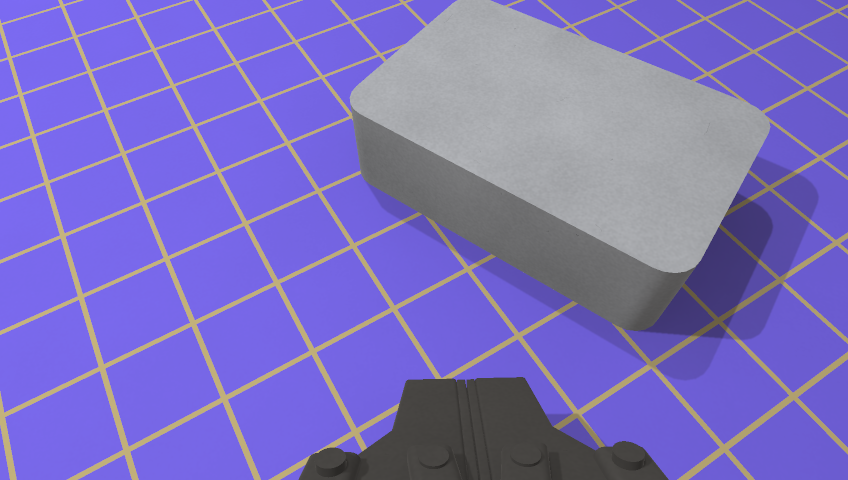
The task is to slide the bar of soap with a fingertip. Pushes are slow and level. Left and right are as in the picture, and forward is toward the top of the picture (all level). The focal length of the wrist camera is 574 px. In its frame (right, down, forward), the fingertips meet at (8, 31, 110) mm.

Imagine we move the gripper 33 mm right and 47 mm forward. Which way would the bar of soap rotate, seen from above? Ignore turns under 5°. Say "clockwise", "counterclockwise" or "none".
counterclockwise
